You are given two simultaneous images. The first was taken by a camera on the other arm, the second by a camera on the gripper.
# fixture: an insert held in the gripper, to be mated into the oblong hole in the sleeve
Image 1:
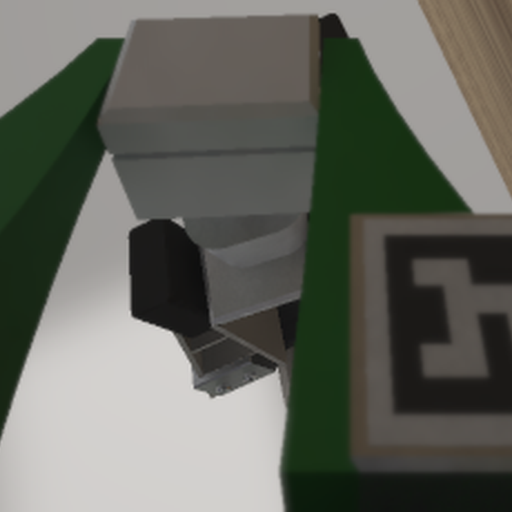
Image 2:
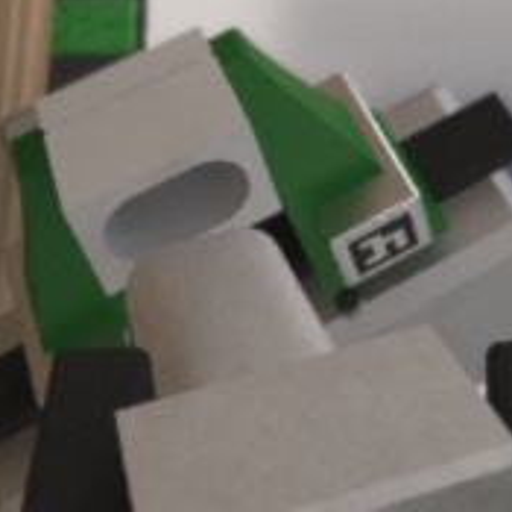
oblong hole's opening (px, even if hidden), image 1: (237, 161)
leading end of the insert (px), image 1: (244, 203)
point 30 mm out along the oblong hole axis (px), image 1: (254, 251)
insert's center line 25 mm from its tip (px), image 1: (257, 223)
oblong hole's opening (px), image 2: (177, 211)
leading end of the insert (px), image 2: (205, 281)
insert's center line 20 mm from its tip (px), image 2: (242, 374)
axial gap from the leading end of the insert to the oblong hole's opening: 12.0 mm
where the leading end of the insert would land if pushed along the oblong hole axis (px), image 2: (178, 212)
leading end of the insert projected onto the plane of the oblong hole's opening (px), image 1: (236, 163)

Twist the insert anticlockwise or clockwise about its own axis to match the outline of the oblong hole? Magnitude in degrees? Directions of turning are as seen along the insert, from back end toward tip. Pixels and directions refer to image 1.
13.9° anticlockwise

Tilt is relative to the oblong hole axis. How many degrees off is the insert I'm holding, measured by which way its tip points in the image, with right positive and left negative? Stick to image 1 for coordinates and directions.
-4.0°

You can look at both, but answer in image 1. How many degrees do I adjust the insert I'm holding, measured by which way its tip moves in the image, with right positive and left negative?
4.0°

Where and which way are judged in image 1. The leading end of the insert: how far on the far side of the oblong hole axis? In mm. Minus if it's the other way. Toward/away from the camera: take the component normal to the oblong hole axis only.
-0.3

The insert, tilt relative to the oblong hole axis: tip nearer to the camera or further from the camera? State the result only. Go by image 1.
nearer

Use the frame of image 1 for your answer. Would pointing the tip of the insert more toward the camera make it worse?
Yes

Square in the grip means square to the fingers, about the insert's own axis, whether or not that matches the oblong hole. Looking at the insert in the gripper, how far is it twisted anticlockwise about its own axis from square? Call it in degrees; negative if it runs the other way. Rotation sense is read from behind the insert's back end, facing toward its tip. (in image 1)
5.0
